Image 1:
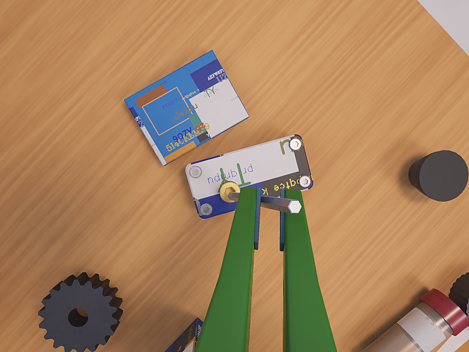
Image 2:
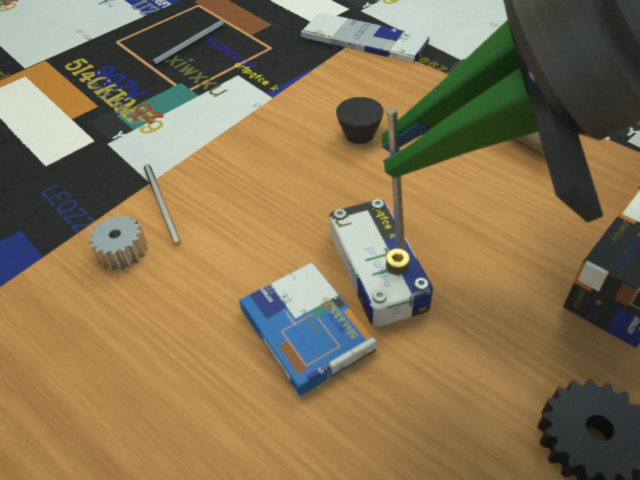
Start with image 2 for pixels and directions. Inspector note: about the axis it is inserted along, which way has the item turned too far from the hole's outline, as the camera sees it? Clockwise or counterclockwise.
clockwise
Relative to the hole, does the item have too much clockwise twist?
Yes.
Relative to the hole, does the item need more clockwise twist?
No.
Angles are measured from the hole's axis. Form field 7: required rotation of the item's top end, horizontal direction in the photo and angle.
Right, 7°
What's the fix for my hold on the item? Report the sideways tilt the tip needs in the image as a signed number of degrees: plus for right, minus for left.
-7°
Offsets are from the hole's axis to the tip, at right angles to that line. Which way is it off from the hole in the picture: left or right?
Right
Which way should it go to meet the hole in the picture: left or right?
Left
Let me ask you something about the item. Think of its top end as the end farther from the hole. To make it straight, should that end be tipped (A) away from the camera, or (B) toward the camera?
B
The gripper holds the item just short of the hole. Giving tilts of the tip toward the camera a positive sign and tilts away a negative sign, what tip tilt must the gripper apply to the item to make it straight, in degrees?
-11°
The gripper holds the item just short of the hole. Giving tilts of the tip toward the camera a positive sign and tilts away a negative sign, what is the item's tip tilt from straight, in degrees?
+11°
